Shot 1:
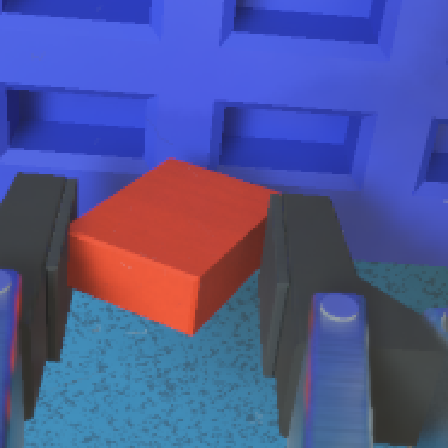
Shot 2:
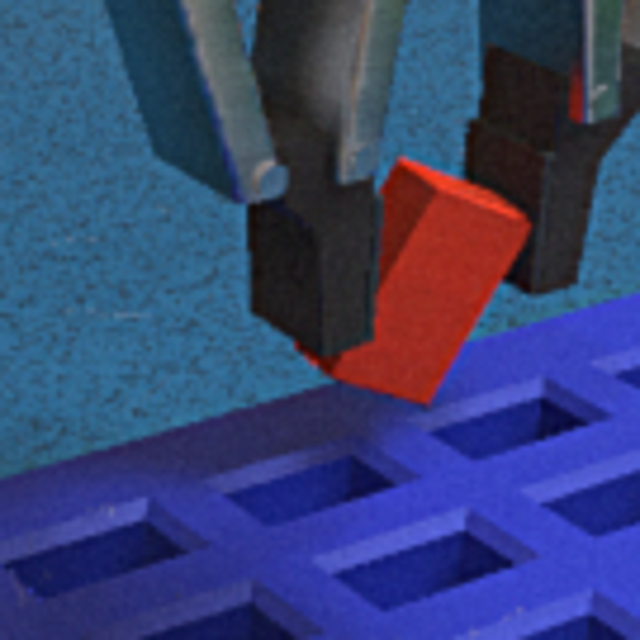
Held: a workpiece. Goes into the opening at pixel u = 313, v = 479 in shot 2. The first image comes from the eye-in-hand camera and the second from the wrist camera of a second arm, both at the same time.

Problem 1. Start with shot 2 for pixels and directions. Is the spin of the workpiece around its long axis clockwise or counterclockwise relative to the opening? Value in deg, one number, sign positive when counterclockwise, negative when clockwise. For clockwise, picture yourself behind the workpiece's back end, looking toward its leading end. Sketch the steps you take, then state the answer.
Across its leading end, its midline runs from [341, 363] to [376, 392]
Matched to the opening, that would run from [341, 363] to [376, 392]
So it's rolled about 0°
Final answer: 0
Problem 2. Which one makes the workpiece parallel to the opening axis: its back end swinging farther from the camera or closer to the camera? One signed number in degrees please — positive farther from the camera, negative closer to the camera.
-13
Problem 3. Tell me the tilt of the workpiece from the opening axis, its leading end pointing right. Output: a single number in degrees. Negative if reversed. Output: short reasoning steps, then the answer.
Leading end at [358, 377]
30 mm back along its center line: [464, 195]
If it were straight, that would be at [373, 183]
The difference has a component of 92.6 px right
At about 7.35 px/mm, that's 92.6 / 7.35 = 12.6 mm
Its back end leans asin(12.6 / 30) = 25° that way, so its leading end points left
Final answer: -25
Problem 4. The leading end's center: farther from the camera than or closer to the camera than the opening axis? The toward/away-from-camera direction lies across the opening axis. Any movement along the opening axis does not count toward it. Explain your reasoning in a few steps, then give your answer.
Shot 2: leading end at [358, 377], opening at [313, 479]
Shot 1: leading end at [226, 200], opening at [290, 147]
Let g be the gap along the axis, d the offset away from shot 2's camera, and s the offset to the right in shot 2
s ≈ 5.4 mm
In shot 2 it looks 14.9 mm out along the axis: 0.87 g + 0.49 d = 14.9
In shot 1 it looks -11.3 mm across the axis (right is positive): -0.81 d - 0.59 s = -11.3
Solving: g = 11.5 mm, d = 10.0 mm
Final answer: Farther
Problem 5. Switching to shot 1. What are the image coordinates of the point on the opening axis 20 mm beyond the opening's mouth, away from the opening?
[297, 213]
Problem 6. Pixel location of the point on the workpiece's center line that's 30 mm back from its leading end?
[129, 279]
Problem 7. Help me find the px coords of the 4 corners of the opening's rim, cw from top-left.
[224, 111], [363, 123], [351, 181], [218, 170]
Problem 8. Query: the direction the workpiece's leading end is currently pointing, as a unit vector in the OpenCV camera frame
[0.45, -0.40, 0.79]
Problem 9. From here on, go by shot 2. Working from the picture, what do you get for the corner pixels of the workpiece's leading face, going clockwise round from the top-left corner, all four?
[295, 349], [387, 377], [421, 405], [329, 378]
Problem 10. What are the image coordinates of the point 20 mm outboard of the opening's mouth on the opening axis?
[321, 352]
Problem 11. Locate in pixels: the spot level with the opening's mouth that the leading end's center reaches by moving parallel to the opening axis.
[353, 448]
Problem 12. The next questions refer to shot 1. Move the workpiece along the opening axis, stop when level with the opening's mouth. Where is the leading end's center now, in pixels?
[225, 164]
